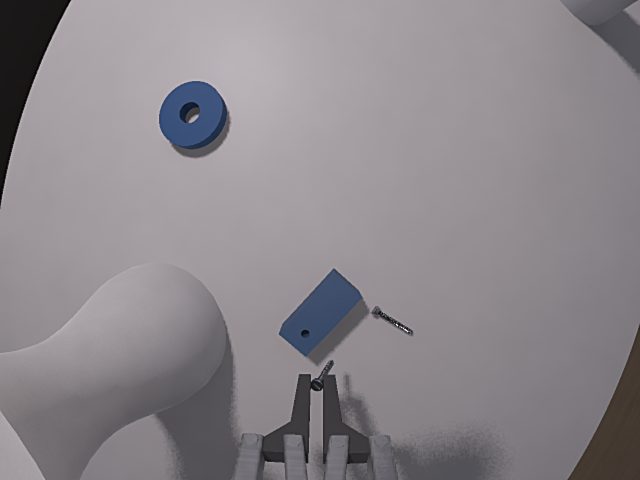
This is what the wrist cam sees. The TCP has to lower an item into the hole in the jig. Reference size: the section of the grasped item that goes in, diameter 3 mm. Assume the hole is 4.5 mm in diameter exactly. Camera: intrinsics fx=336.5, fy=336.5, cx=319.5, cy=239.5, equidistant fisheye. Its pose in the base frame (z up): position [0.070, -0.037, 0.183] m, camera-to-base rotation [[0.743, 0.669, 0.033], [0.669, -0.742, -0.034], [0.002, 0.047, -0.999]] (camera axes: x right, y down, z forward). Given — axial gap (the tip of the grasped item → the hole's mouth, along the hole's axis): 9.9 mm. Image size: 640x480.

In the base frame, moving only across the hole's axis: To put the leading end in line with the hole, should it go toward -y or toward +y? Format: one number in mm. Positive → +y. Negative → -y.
0
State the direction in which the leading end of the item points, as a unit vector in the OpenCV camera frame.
[0.27, -0.05, 0.96]
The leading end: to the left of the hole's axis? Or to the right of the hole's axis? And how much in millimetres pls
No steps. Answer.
right, 13 mm
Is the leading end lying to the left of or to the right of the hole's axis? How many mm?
right, 13 mm
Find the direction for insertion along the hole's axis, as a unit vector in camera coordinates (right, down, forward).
[0.00, -0.05, 1.00]
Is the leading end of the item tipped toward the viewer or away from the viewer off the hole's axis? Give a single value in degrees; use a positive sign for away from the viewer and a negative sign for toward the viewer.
0
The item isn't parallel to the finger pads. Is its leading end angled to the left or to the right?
right
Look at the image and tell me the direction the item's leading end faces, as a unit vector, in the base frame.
[0.20, 0.18, -0.96]
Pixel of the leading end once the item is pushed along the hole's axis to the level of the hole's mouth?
x=330, y=354
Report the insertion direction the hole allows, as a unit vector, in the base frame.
[0.00, 0.00, -1.00]
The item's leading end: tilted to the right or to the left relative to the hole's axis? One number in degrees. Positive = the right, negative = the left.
16
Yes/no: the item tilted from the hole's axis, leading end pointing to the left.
no
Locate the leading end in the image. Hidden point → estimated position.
x=331, y=362
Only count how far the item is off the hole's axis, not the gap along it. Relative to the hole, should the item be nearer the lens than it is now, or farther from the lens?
Nearer
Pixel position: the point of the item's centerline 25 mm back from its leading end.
x=317, y=384
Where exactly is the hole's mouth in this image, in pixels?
x=305, y=333
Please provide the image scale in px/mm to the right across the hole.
2.0
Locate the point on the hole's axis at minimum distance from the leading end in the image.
x=304, y=340
